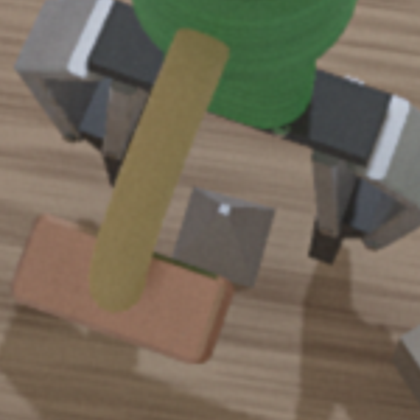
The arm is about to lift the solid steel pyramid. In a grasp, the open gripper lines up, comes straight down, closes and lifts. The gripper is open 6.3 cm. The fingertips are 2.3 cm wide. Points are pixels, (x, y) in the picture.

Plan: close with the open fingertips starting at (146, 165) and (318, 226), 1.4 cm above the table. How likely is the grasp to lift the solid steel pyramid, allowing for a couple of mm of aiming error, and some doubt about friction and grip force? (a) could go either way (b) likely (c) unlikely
a
